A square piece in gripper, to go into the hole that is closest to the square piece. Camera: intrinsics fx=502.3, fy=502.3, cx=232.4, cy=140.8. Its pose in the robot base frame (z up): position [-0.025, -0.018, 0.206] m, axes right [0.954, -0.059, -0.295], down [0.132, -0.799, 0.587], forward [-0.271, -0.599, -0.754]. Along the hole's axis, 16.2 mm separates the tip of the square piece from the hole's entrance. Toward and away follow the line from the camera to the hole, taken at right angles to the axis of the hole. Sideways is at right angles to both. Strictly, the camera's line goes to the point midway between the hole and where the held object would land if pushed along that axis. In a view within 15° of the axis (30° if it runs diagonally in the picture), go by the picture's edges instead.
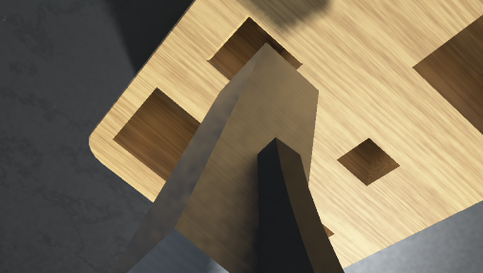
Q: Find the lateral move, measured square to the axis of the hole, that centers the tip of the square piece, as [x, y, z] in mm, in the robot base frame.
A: [-9.6, 1.0, 0.0]
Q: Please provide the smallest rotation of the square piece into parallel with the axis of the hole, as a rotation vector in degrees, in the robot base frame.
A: [11, -7, 0]
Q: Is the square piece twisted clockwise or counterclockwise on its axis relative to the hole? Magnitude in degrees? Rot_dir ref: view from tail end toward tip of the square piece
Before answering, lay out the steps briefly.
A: Across its tip, its midline runs from (242, 67) to (294, 114)
Matched to the hole, that would run from (242, 67) to (294, 114)
So it's rolled about 0°
Final answer: 0°
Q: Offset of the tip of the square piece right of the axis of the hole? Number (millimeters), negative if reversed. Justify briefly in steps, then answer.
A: Tip at (268, 91), hole at (253, 62)
Gap along the axis ≈ 16.2 mm
Pushed straight in, it lands at (279, 67)
Its miss has a component of 25.9 px right
Scale that way ≈ 2.85 px/mm
Offset = 25.9 / 2.85 = 9.1 mm
Final answer: 9.1
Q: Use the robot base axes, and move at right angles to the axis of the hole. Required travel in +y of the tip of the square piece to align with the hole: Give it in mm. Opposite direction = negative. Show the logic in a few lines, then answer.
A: Move right ≈ -9.1 mm, along [0.90, -0.43, 0.00]
Move away from the camera ≈ 3.1 mm, along [-0.43, -0.90, 0.00]
y: -9.1 × -0.43 + 3.1 × -0.9 = 1.1 mm
Final answer: 1.1
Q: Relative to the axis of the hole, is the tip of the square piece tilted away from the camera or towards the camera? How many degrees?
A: Away, 13°
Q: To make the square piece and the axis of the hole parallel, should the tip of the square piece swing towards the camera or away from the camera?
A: Towards
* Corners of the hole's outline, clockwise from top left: (248, 17), (299, 63), (257, 102), (209, 60)
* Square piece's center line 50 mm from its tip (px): (241, 165)
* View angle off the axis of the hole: 32°
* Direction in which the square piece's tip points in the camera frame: [0.19, -0.44, 0.88]
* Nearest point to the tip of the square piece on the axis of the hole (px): (240, 85)
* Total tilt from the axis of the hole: 13°
